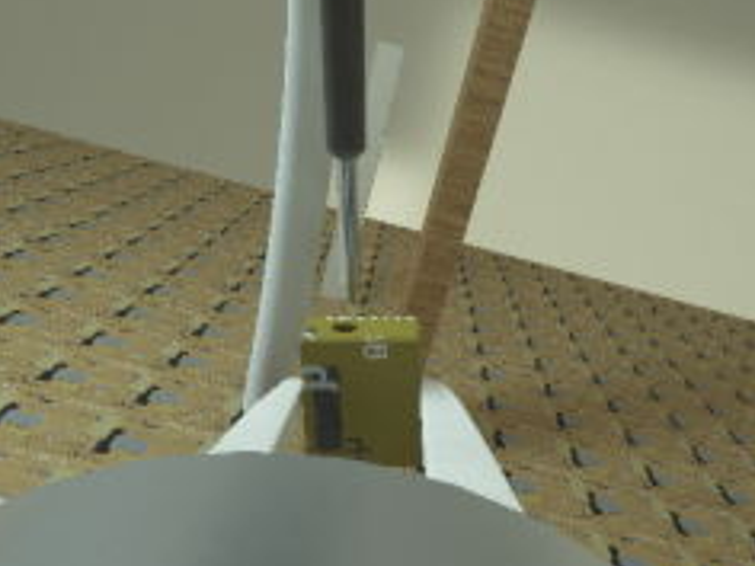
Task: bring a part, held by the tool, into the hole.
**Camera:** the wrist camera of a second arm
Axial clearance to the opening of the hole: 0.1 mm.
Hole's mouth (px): (345, 326)
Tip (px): (351, 307)
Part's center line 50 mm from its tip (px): (344, 85)
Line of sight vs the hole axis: 70°
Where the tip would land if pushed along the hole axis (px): (351, 307)
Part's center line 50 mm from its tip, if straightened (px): (344, 85)
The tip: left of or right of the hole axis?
Right
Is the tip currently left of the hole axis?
No
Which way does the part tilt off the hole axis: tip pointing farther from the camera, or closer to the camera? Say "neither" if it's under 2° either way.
neither
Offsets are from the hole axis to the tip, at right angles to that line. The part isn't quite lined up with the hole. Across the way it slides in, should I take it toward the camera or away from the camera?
toward
